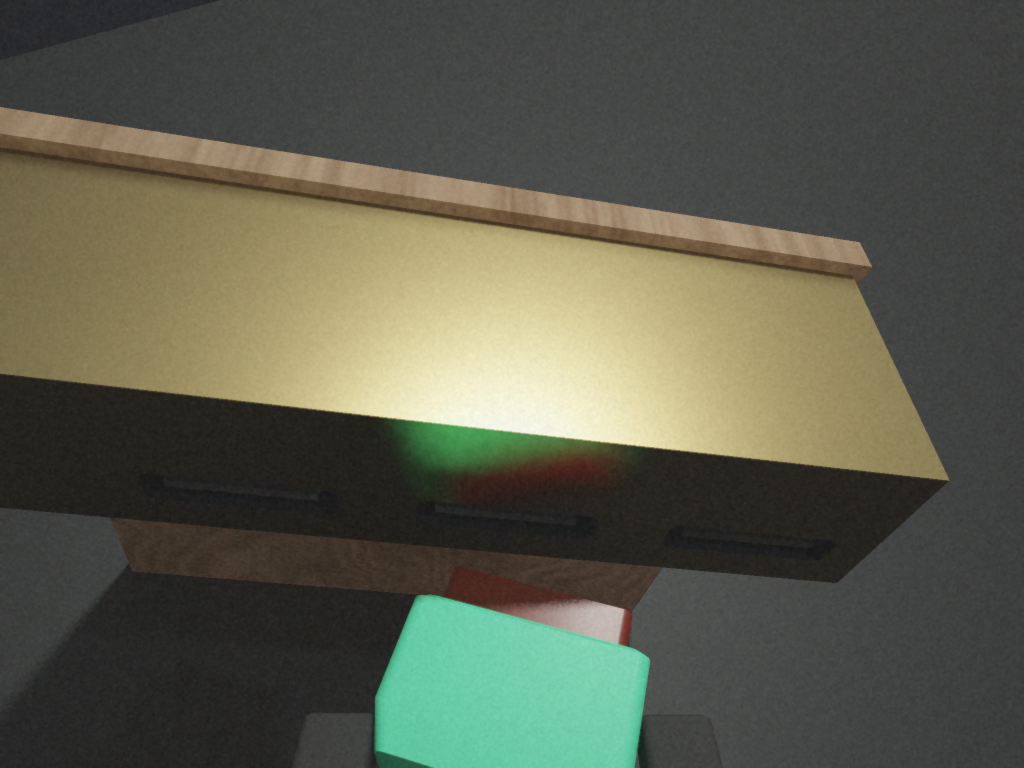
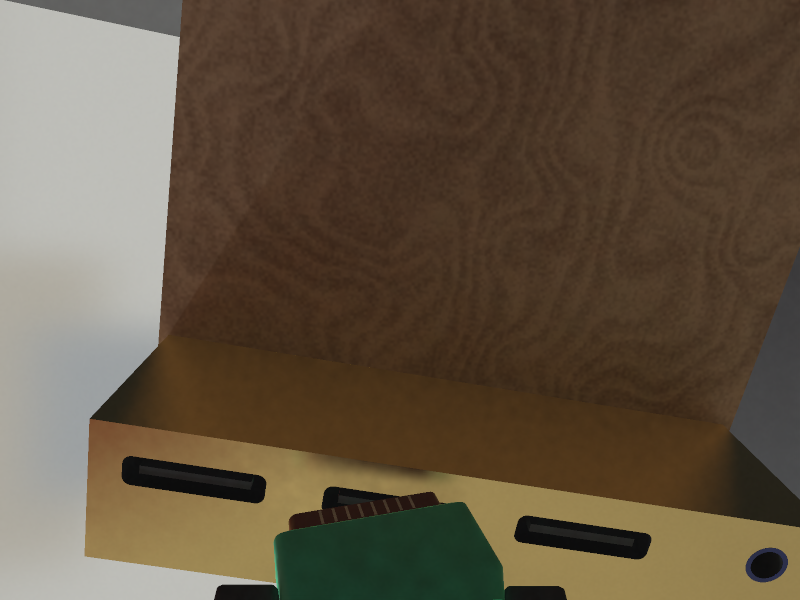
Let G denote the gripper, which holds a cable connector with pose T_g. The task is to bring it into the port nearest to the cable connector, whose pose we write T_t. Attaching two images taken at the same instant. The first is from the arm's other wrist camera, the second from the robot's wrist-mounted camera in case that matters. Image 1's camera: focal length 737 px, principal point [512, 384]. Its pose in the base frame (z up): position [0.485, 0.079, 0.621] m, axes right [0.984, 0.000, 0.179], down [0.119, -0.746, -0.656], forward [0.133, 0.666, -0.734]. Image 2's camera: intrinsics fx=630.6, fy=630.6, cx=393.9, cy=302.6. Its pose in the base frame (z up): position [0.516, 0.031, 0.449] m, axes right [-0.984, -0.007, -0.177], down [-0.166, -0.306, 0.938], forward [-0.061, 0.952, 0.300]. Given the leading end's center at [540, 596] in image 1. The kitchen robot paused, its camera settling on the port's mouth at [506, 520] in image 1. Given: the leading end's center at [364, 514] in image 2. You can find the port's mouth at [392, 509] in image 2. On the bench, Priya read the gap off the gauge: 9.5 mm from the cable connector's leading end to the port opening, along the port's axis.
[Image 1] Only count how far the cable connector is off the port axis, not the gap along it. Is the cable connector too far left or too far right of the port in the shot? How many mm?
Right, 5.0 mm
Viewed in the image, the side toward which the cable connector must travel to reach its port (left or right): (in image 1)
Left
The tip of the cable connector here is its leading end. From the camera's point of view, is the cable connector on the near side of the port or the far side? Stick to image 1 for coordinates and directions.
The far side.
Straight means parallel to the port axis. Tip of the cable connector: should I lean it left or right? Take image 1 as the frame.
Left.
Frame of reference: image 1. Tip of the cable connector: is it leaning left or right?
Right.
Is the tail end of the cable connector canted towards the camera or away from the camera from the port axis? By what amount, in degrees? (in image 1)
4 degrees towards
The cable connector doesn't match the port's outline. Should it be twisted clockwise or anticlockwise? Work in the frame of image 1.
clockwise
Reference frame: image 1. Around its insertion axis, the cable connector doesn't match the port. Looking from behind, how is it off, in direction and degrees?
Counter-clockwise by 9°
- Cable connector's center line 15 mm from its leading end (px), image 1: [514, 693]
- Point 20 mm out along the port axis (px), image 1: [505, 649]
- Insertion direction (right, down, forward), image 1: [0.00, -0.75, 0.67]
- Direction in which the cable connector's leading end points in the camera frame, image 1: [0.27, -0.68, 0.68]
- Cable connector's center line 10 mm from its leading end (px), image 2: [377, 553]
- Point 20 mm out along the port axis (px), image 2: [392, 582]
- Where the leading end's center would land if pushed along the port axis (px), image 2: [366, 484]
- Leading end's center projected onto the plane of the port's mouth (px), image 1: [539, 539]
